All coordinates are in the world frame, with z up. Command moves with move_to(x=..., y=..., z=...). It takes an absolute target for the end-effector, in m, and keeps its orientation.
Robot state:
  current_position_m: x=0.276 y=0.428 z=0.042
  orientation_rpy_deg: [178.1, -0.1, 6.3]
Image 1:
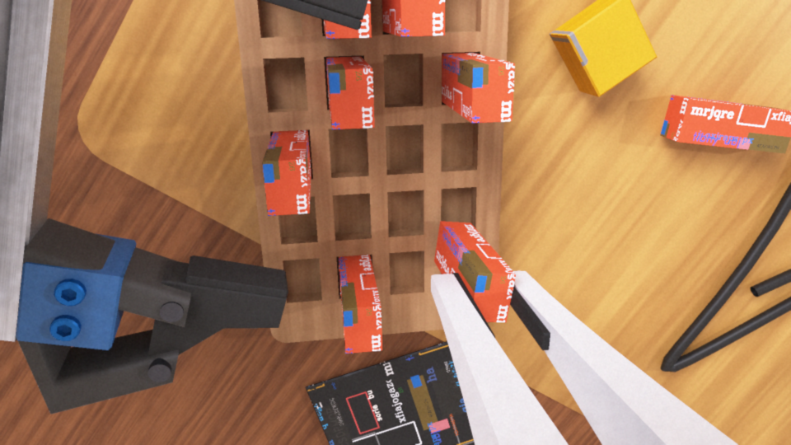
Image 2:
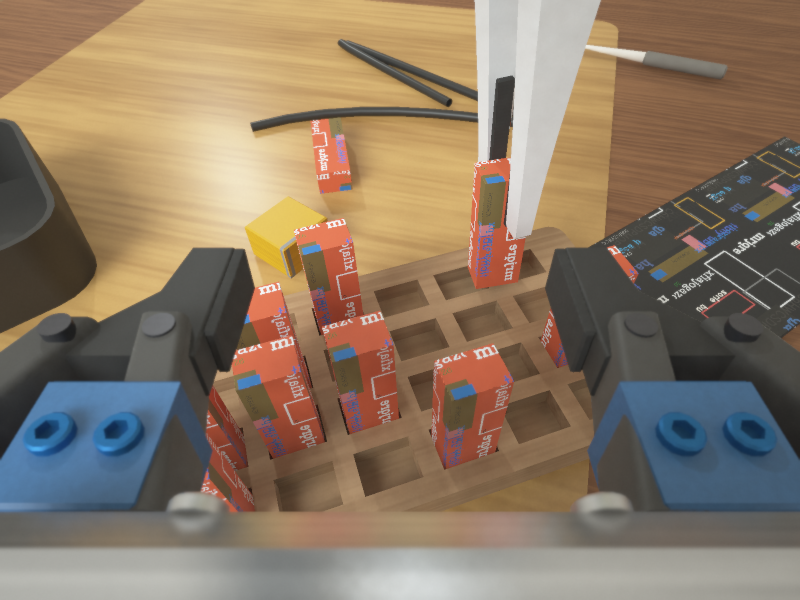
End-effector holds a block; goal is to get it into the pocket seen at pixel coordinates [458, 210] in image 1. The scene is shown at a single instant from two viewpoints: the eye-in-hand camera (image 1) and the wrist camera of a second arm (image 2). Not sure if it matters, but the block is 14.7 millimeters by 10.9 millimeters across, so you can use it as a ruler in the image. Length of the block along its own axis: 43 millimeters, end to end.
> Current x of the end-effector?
0.276 m
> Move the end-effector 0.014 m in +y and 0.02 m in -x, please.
move_to(x=0.256, y=0.442, z=0.042)
